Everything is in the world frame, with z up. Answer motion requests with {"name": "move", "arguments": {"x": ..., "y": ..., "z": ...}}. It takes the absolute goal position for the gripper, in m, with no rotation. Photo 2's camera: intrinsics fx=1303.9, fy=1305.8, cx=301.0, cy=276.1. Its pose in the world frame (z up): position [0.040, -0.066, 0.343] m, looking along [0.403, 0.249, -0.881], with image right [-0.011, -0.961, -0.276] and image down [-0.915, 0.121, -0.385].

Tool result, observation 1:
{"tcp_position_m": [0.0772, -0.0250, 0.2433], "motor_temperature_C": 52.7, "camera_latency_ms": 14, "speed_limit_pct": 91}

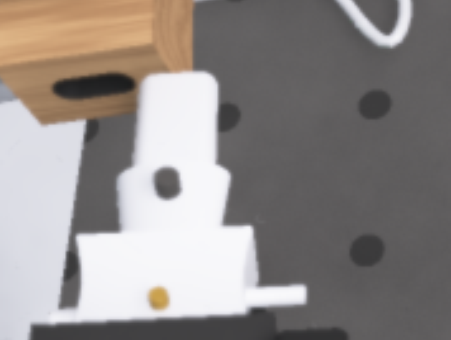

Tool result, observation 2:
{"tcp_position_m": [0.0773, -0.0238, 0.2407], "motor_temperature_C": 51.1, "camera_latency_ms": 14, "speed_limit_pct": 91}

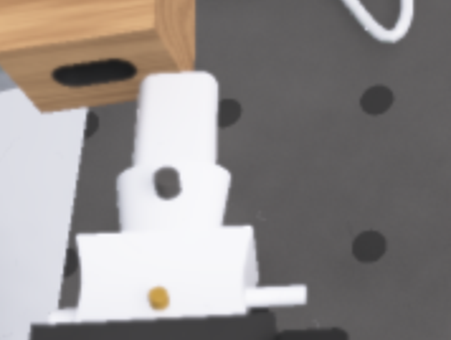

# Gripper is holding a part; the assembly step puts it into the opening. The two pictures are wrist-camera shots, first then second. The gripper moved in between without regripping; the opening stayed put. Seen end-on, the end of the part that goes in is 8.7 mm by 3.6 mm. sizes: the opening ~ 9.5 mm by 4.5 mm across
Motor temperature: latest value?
51.1 C
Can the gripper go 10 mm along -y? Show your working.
Now at [0.0773, -0.0238, 0.2407]
Move by [0.0000, -0.0100, 0.0000]
x: 0.0773 + 0.0000 = 0.0773
y: -0.0238 - 0.0100 = -0.0338
z: 0.2407 + 0.0000 = 0.2407
So: {"name": "move", "arguments": {"x": 0.0773, "y": -0.0338, "z": 0.2407}}
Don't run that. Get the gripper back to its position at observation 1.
{"name": "move", "arguments": {"x": 0.0772, "y": -0.0250, "z": 0.2433}}
